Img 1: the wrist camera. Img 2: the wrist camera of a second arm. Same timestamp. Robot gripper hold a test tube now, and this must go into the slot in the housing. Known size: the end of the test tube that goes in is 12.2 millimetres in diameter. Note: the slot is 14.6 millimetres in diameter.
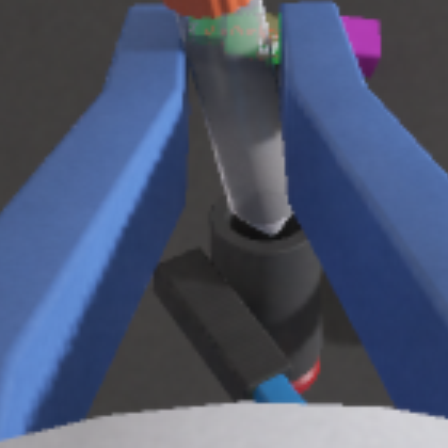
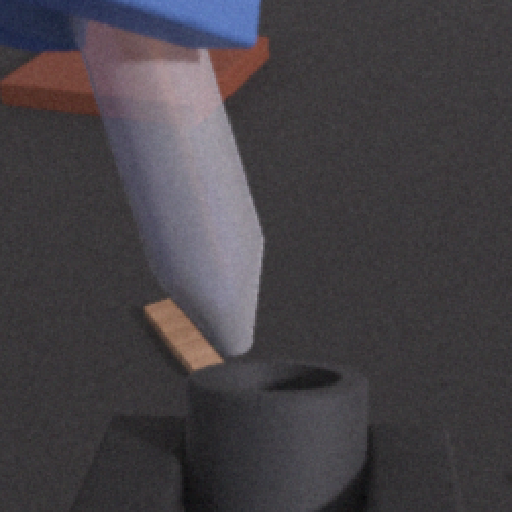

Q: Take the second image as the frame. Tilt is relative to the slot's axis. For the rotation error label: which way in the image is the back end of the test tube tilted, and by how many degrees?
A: Left, 18°
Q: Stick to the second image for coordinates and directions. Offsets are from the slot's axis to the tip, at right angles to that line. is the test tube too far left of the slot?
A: yes
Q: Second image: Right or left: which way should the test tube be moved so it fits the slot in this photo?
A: right
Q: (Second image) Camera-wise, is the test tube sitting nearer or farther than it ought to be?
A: nearer
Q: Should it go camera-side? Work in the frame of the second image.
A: No.
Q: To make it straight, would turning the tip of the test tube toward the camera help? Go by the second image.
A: Yes
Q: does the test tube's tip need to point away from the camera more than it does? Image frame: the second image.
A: no
